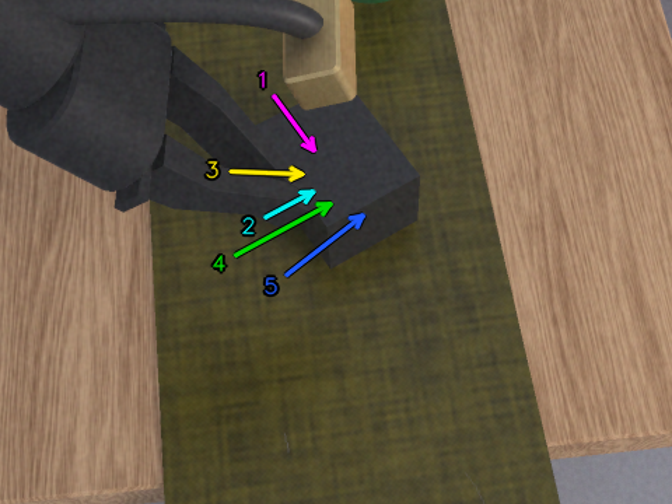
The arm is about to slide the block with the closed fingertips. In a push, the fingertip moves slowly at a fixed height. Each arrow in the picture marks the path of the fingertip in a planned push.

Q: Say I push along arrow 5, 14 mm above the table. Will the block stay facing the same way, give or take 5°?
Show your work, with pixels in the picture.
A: The push goes from (286, 274) to (362, 215).
In the picture, it goes mostly right.
The center of mass is at (338, 174). Projected to the push's height, it's at (338, 183).
The push's line passes below the center of mass.
Pushing right, below the center of mass, turns it counterclockwise.
Answer: No
